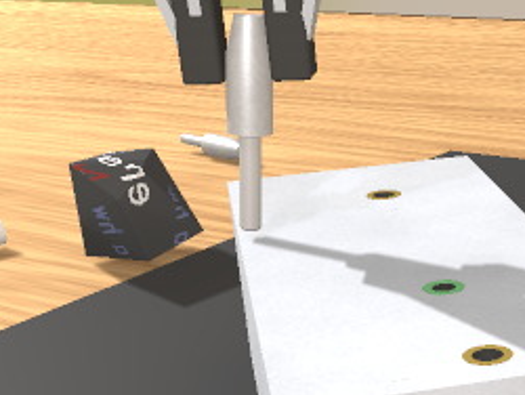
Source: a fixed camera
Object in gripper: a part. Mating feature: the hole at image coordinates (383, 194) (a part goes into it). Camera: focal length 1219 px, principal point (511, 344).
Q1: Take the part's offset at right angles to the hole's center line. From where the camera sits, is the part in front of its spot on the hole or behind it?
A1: in front
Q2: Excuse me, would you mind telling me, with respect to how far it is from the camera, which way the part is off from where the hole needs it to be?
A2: Too near the camera
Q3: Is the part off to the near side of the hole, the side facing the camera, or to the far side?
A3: near
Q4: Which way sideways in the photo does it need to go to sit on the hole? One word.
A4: right
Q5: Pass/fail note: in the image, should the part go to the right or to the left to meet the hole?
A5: To the right
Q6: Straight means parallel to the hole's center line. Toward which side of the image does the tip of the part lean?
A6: Left
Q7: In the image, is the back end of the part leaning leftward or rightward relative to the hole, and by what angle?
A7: Rightward, 7°
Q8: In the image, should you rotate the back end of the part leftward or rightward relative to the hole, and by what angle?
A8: Leftward, 7°
